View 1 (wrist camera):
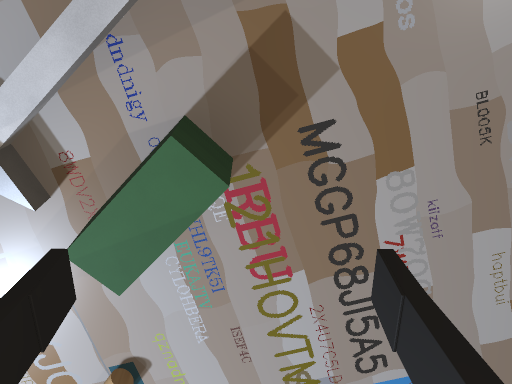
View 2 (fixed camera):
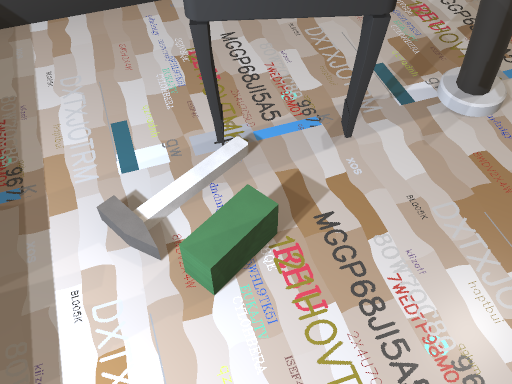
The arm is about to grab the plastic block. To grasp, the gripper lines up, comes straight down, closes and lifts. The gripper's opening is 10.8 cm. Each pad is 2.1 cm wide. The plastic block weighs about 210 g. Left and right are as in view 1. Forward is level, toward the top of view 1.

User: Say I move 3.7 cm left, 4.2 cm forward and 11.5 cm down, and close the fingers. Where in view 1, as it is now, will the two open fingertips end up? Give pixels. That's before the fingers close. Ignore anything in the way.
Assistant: (72, 99) and (264, 100)

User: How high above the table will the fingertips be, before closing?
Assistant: 3.8 cm

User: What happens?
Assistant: The fingers miss it, and close on air.
